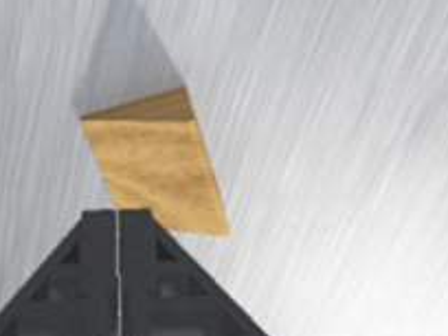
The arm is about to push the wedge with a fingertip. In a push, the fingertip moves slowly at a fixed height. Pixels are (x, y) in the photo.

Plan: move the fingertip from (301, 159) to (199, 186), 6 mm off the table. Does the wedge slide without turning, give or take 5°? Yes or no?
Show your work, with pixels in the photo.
In the photo, it goes mostly left.
The center of mass is at (167, 165).
The push's line passes below the center of mass.
Pushing left, below the center of mass, turns it clockwise.
Answer: No
